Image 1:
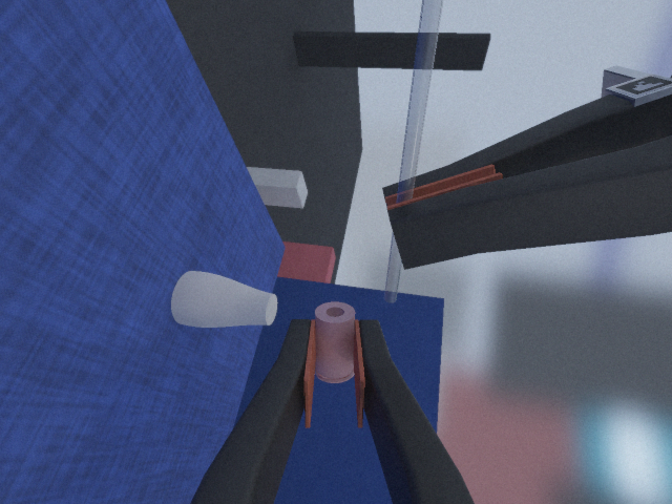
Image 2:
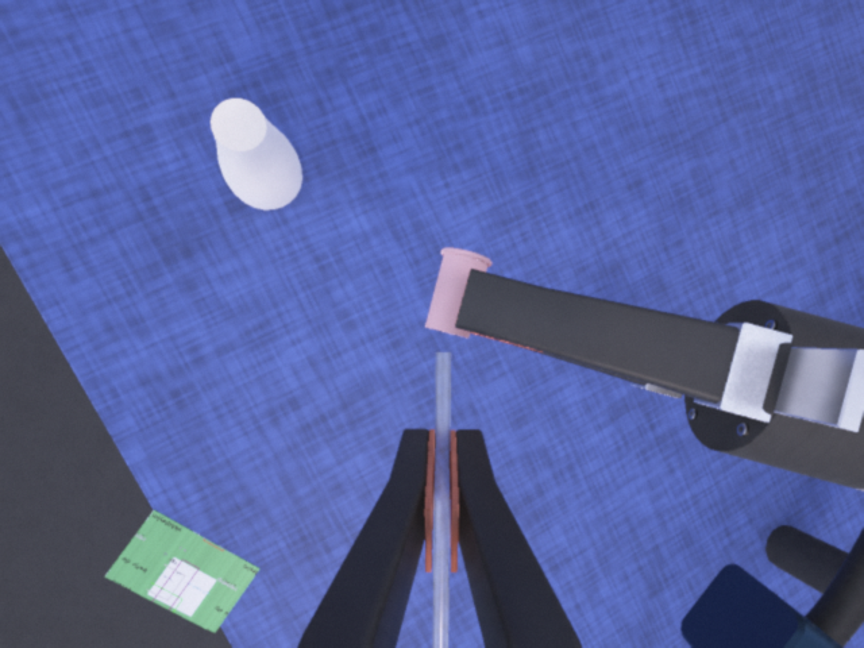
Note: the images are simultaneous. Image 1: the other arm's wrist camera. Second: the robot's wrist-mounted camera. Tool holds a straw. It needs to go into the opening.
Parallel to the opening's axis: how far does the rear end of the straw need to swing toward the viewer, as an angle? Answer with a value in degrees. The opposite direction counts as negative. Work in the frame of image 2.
0
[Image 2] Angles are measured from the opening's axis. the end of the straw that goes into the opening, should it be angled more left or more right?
right
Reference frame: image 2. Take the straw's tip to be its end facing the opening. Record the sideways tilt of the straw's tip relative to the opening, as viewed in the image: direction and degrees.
Left, 14°
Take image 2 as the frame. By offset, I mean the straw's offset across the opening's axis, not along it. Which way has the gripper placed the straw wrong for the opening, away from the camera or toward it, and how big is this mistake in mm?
Toward the camera, 25.1 mm.
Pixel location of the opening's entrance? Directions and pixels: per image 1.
x=335, y=311
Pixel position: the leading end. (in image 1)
x=390, y=298
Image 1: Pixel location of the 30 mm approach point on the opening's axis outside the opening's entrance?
x=335, y=251
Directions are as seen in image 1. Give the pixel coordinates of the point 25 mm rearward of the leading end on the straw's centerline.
x=396, y=254
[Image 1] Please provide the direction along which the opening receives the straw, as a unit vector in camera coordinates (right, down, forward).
[-0.02, 0.92, 0.39]
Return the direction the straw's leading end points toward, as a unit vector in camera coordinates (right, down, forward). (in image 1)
[-0.02, 0.80, 0.60]
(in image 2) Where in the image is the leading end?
x=443, y=352
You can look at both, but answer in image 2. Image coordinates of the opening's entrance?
x=447, y=332
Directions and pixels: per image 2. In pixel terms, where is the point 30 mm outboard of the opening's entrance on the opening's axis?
x=428, y=402
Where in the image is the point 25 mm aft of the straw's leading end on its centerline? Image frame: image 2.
x=442, y=421
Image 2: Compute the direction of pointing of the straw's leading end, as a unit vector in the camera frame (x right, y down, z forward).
[0.01, -1.00, 0.01]
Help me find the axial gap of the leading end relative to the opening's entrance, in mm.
7.3 mm
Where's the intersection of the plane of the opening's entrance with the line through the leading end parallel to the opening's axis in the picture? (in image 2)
x=448, y=332
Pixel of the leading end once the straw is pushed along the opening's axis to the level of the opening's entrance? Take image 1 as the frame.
x=389, y=312
